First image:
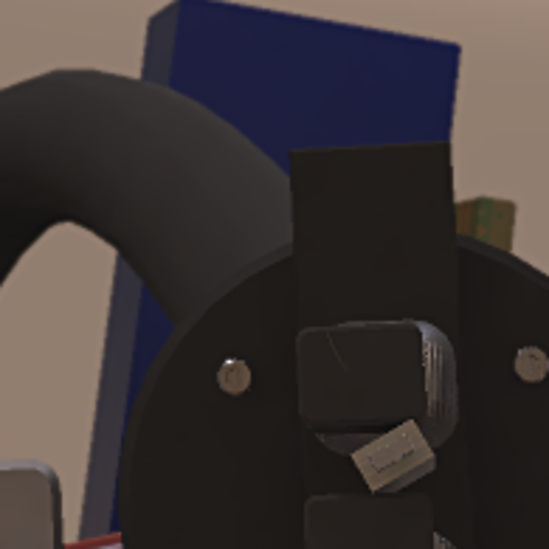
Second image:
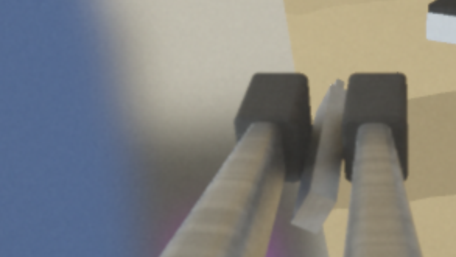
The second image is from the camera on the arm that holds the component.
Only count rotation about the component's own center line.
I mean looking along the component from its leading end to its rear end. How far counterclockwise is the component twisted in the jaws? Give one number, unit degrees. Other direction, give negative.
28
